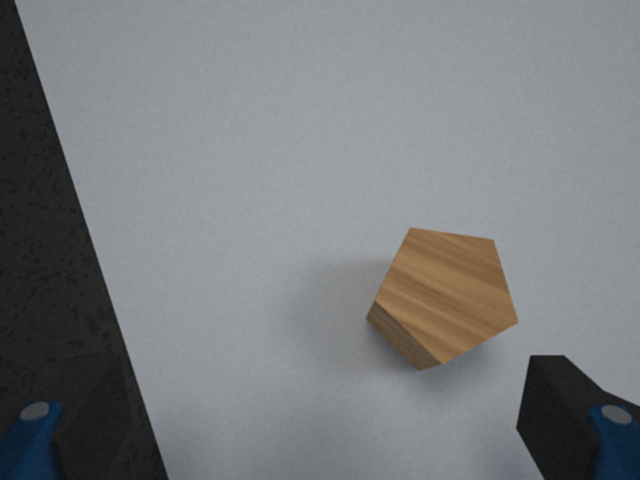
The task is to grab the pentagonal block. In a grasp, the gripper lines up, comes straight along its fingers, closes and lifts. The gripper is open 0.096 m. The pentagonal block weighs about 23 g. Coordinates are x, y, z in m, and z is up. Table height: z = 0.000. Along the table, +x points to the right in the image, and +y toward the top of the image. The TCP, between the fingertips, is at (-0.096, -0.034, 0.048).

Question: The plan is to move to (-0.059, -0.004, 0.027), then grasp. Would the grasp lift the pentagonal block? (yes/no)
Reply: yes
